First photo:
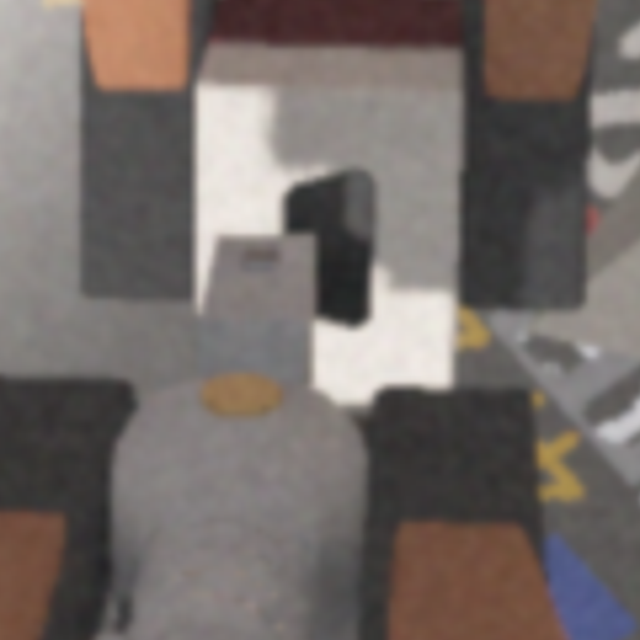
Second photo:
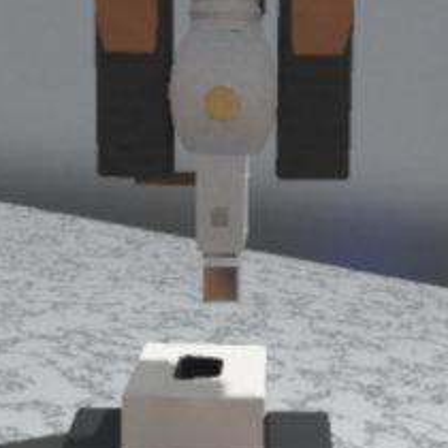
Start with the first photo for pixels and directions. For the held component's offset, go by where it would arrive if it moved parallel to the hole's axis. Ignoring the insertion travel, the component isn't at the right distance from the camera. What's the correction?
Bring it closer to the camera.
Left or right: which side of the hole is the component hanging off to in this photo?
left
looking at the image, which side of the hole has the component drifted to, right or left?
left
